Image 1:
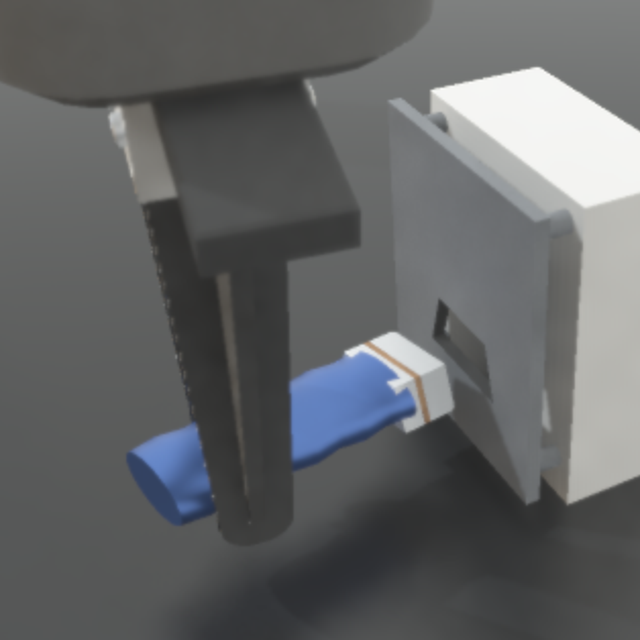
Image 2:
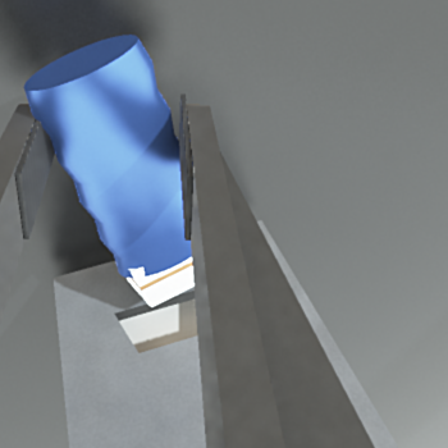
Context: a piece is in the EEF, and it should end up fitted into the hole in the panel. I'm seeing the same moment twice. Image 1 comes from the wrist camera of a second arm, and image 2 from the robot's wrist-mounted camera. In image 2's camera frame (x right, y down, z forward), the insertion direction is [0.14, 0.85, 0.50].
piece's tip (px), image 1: (420, 366)
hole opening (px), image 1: (461, 345)
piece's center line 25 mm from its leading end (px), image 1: (327, 408)
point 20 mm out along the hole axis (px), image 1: (379, 371)
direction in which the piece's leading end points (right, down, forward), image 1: [0.76, -0.34, 0.56]
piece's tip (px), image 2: (179, 275)
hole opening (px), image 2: (174, 318)
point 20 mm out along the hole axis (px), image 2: (163, 261)
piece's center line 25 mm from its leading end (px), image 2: (147, 207)
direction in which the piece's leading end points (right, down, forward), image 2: [0.31, 0.79, 0.53]
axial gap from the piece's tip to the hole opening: 0.0084 m
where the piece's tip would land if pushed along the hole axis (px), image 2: (182, 298)
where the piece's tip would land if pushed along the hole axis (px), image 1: (453, 355)

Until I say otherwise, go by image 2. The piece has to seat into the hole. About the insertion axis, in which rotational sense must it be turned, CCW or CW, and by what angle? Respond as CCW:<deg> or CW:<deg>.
CW:4

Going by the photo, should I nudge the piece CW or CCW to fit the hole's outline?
Nudge it 4° CW.

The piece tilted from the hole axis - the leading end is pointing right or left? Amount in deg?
10 degrees right

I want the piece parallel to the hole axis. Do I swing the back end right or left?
right

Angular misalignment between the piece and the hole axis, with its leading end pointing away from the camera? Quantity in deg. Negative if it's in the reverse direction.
+2

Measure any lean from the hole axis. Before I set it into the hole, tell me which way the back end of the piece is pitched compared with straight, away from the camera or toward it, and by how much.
Toward the camera by 2°

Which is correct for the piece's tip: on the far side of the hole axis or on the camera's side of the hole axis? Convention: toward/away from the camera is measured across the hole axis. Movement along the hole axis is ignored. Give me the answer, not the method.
far side
